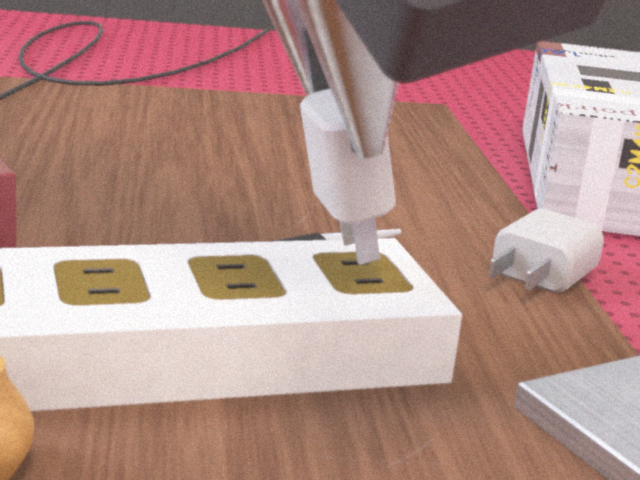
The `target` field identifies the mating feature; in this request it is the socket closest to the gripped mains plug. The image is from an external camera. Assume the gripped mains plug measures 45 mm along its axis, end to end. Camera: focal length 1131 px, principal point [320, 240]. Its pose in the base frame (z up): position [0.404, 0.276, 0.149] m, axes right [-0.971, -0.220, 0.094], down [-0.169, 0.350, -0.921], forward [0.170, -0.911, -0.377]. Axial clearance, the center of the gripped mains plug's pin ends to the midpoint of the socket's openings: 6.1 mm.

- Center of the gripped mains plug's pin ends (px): [361, 252]
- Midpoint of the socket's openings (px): [362, 271]
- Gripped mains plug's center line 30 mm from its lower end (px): [347, 155]
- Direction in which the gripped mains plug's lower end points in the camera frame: [0.14, 0.88, 0.46]
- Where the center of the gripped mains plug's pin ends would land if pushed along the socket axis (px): [359, 271]

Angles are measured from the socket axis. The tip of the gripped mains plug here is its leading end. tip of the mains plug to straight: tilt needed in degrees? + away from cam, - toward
-7°

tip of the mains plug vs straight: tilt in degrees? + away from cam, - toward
+7°

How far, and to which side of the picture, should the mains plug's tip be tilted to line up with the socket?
13° to the left

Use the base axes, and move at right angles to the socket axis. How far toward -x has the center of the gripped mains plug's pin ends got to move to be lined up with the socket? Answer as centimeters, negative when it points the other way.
0.07

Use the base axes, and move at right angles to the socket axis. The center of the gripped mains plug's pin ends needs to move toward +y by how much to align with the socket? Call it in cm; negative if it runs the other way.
-0.05

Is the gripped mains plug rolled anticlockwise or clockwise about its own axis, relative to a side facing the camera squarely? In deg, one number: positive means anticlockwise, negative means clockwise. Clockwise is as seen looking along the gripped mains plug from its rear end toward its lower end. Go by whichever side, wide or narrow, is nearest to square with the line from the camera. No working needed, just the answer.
15

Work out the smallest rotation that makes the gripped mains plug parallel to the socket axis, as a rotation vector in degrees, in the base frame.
[8, -12, 0]

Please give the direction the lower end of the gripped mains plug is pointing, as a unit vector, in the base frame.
[-0.21, -0.14, -0.97]

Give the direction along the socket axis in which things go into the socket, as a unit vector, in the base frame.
[0.00, 0.00, -1.00]

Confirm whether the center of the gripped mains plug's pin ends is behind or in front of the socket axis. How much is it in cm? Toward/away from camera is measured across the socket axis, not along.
In front, 0.04 cm
